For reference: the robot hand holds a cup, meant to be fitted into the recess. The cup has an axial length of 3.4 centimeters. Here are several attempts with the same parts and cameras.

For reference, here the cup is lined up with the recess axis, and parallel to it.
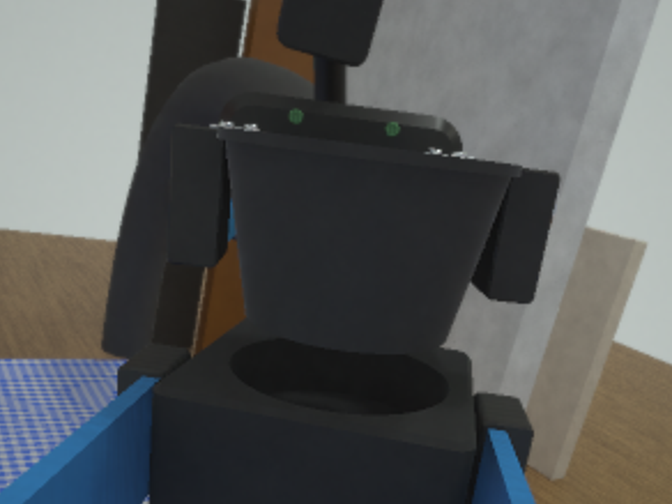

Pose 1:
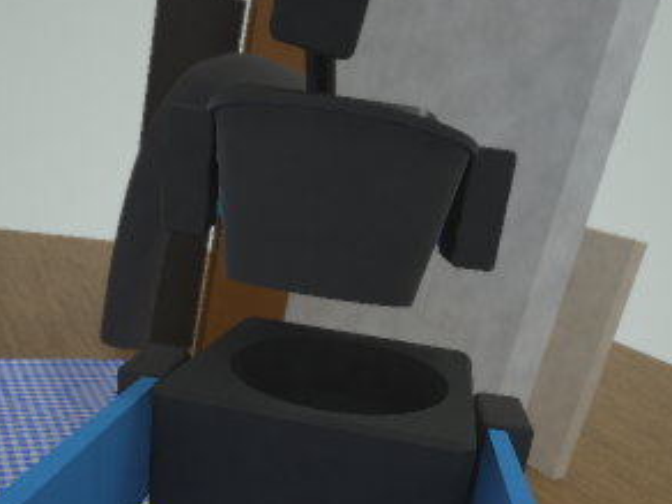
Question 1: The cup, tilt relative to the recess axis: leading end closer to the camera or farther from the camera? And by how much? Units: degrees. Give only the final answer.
Closer, 9 deg
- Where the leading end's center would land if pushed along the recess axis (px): (311,349)

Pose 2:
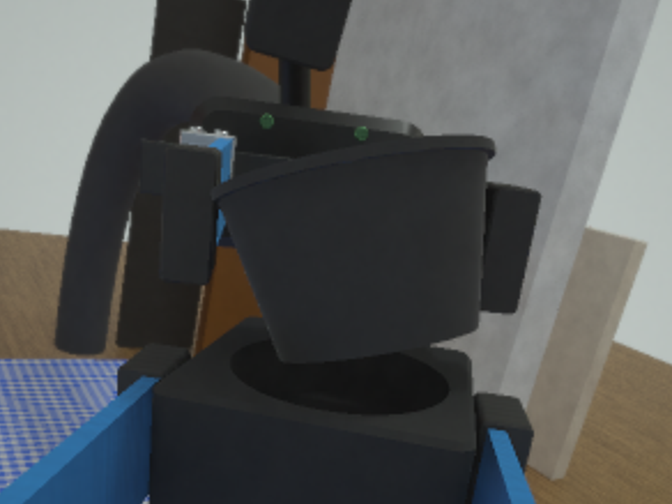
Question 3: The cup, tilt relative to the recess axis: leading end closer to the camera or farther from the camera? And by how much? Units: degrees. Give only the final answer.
Closer, 10 deg
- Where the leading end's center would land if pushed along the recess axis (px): (373,374)

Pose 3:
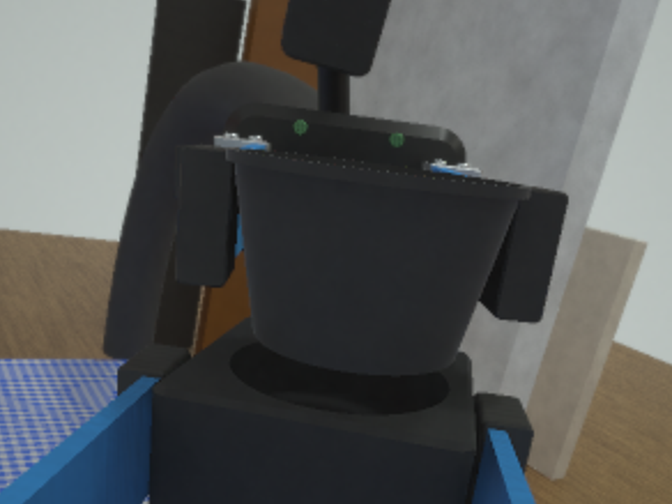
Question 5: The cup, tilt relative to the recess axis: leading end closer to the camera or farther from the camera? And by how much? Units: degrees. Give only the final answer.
0 deg
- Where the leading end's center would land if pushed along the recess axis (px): (349,373)

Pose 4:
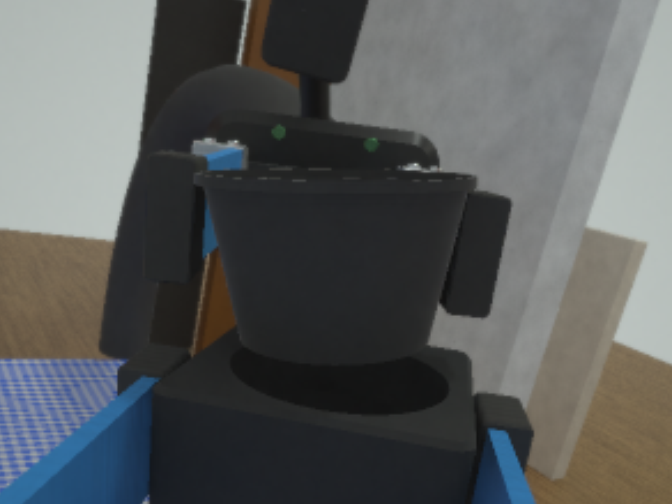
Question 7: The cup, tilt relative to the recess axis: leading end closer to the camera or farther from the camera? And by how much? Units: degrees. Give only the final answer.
0 deg
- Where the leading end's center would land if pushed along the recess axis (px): (331,356)

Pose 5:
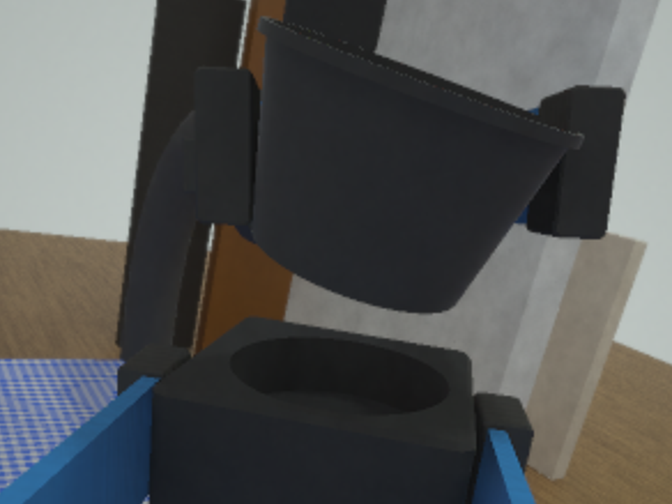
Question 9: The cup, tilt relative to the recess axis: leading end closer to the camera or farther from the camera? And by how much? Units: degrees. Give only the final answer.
Farther, 8 deg
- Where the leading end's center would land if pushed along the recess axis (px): (340,378)

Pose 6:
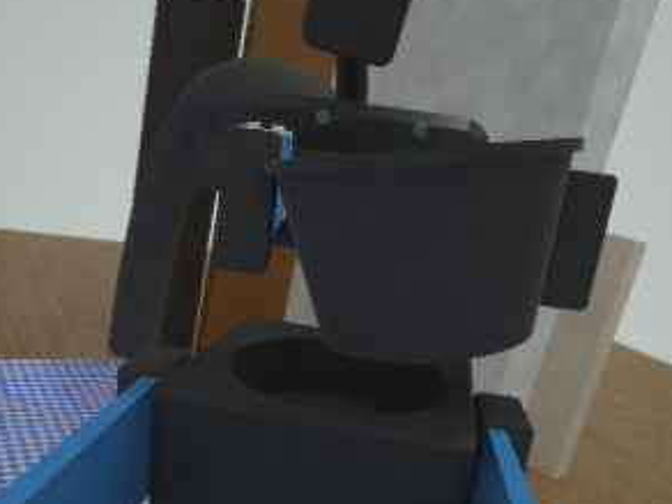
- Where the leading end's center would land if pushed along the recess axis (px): (415,385)
